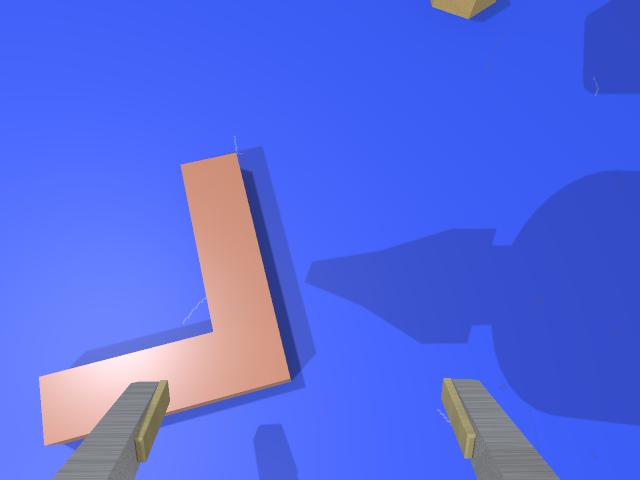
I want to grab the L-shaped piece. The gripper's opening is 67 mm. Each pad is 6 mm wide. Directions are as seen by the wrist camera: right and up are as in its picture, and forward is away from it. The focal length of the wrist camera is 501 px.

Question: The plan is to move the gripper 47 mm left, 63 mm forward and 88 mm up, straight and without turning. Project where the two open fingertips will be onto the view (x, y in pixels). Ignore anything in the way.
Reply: (93, 102) and (275, 103)

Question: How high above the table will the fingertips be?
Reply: 31 mm

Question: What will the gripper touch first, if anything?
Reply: Nothing
